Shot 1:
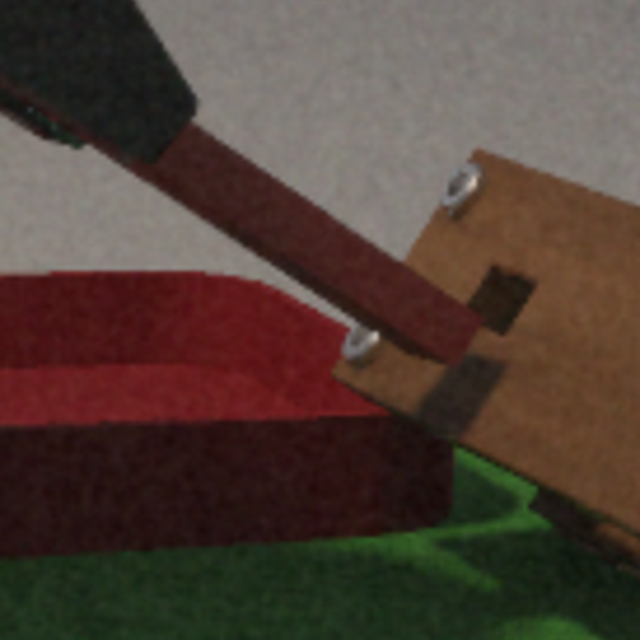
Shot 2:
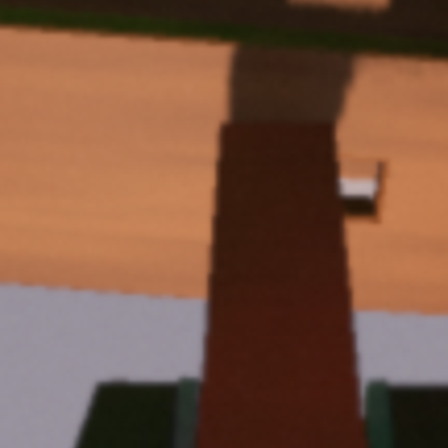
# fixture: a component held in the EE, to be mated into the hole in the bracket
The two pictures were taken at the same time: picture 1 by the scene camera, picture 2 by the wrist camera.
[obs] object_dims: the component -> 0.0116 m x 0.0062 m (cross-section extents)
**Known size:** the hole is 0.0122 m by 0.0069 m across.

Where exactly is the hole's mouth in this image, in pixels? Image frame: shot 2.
(323, 187)
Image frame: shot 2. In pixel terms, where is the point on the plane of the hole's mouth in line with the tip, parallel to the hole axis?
(277, 124)
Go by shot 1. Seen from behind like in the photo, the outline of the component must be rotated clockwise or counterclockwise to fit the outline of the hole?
clockwise
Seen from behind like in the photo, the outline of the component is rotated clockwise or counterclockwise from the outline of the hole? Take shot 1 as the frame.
counterclockwise
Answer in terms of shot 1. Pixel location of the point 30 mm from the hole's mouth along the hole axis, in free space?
(294, 158)
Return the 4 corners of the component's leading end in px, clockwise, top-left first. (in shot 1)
(435, 305), (484, 318), (456, 368), (406, 354)
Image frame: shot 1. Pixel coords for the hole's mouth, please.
(495, 298)
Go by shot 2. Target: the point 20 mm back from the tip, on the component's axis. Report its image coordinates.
(278, 249)
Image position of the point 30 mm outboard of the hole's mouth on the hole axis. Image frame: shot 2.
(334, 347)
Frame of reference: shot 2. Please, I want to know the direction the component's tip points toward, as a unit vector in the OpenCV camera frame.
[-0.02, -0.41, 0.91]
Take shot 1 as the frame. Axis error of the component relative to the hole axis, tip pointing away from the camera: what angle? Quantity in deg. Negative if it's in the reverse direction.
0.0
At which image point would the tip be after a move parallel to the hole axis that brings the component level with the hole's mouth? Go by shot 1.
(483, 362)
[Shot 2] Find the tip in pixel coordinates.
(277, 149)
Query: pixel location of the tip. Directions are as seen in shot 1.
(445, 336)
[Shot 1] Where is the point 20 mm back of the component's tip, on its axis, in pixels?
(307, 244)
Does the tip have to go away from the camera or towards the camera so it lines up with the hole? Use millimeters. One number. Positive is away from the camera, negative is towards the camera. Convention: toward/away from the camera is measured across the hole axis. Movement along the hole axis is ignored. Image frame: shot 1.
+6.2
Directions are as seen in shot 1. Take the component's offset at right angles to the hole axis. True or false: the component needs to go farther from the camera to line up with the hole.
True
